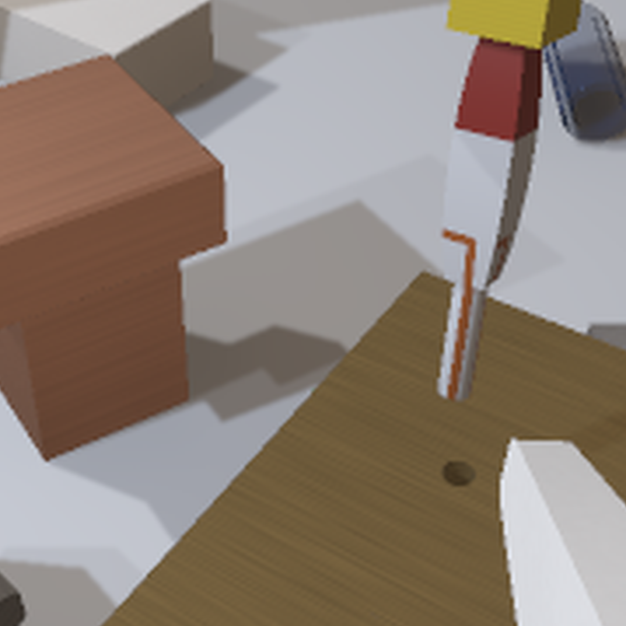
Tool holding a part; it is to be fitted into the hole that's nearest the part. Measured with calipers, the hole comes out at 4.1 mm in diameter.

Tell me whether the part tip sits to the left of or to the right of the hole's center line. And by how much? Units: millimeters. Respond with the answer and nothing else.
1.7 mm left
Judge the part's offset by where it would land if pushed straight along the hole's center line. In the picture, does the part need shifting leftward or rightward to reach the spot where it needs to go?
It needs shifting rightward.
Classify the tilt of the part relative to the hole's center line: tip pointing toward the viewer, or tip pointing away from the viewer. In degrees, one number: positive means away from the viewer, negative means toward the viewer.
-14.9
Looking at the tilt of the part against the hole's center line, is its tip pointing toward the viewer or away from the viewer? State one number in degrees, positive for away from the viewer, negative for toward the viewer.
-14.9
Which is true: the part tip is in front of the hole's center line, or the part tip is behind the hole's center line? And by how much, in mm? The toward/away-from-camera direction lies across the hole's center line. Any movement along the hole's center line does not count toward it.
3.5 mm in front
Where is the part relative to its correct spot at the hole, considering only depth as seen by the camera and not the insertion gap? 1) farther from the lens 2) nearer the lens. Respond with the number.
2
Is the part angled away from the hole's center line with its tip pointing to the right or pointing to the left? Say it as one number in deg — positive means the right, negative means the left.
-1.5
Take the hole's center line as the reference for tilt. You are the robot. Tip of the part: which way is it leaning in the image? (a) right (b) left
b
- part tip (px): (454, 392)
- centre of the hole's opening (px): (458, 473)
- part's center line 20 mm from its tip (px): (480, 227)
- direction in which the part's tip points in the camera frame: [-0.05, 0.90, 0.44]
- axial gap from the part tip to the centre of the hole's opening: 16.9 mm
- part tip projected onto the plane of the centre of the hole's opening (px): (441, 492)
